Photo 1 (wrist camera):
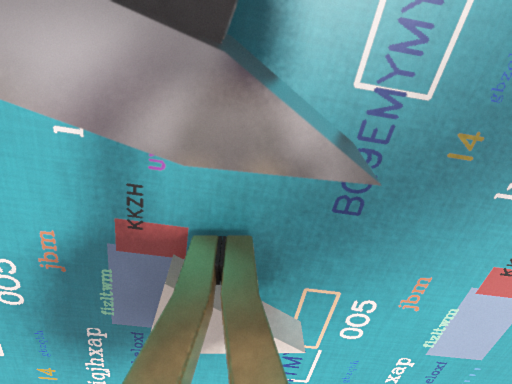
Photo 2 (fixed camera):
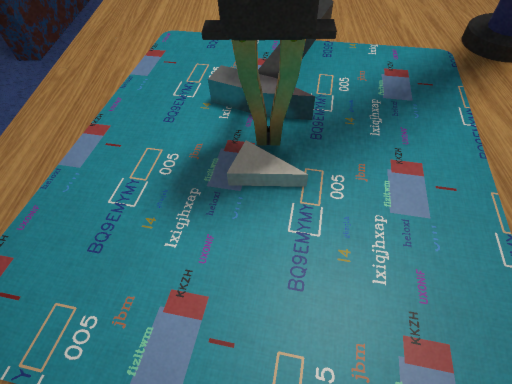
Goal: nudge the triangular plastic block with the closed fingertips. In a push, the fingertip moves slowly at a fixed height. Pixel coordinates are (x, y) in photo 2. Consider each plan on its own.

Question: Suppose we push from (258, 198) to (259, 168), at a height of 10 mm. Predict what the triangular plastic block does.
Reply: It slides along with almost no turn.

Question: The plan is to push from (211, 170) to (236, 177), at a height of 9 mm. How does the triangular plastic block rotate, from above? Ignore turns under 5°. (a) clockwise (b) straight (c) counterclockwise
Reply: c

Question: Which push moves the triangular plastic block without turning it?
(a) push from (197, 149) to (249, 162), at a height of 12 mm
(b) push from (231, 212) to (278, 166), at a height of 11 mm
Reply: (a)
